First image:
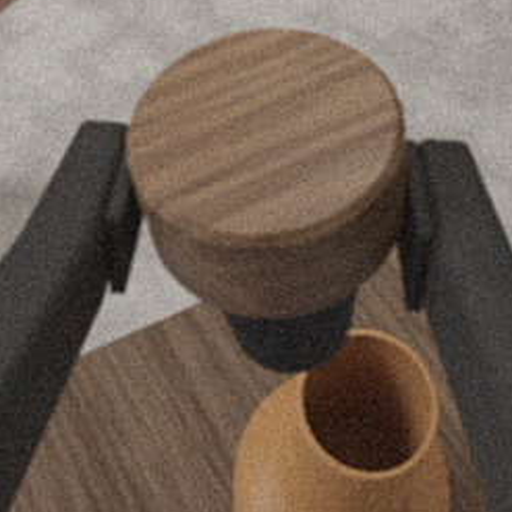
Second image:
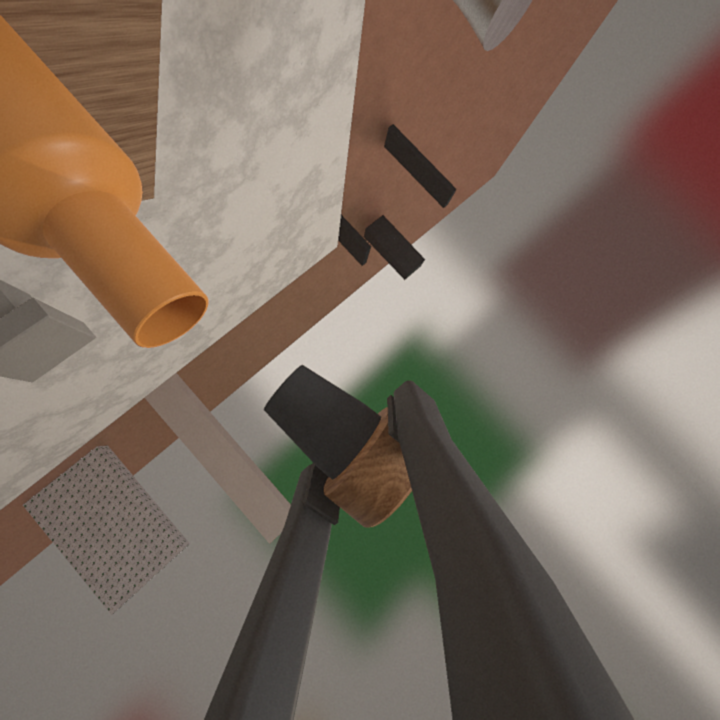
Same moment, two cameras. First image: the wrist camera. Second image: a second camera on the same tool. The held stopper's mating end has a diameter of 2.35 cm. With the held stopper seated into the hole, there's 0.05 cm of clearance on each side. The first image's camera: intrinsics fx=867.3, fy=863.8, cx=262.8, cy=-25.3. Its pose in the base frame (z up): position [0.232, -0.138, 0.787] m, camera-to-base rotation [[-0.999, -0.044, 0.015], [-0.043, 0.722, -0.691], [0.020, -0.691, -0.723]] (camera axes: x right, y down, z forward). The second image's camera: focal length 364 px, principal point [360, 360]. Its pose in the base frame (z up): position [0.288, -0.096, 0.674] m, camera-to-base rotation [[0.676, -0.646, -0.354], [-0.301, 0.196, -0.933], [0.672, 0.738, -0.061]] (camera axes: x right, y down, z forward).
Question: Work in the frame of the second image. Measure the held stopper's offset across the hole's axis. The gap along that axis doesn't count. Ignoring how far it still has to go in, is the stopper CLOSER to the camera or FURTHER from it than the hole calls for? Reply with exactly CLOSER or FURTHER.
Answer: CLOSER
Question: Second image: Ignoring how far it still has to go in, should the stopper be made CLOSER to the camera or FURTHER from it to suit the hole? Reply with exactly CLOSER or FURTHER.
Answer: FURTHER
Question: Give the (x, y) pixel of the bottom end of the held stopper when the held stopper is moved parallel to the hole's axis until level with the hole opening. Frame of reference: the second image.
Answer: [194, 287]
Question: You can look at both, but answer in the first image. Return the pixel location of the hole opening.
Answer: [367, 400]
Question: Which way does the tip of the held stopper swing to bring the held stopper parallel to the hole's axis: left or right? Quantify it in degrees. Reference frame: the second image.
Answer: 9° right
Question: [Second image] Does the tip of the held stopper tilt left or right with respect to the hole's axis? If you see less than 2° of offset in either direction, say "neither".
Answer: left
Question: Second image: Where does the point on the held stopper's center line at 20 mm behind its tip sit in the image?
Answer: [334, 428]
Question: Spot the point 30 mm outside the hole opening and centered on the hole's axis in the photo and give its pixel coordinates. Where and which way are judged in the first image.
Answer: [386, 338]
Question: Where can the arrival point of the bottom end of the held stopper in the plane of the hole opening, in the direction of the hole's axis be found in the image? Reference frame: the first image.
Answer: [281, 406]
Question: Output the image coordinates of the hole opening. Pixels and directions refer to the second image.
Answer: [174, 321]
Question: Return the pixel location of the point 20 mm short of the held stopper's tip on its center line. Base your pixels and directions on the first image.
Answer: [281, 240]
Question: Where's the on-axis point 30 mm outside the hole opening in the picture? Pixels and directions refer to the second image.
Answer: [232, 387]
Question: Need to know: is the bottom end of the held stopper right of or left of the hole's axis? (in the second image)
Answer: right
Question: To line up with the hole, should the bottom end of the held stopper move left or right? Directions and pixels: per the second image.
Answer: left
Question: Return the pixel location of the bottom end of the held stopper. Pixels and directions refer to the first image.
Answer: [291, 314]
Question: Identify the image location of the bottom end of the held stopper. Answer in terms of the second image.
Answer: [283, 387]
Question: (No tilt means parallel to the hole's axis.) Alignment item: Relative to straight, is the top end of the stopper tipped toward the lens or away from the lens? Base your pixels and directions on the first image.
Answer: The top end is tipped 4° away from the lens.
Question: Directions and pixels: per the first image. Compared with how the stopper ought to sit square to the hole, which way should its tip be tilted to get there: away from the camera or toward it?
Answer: Away from the camera
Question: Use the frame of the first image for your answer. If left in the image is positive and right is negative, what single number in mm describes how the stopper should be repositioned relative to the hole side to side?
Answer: -15 mm
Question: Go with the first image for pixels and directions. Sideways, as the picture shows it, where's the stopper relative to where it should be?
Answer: Too far left
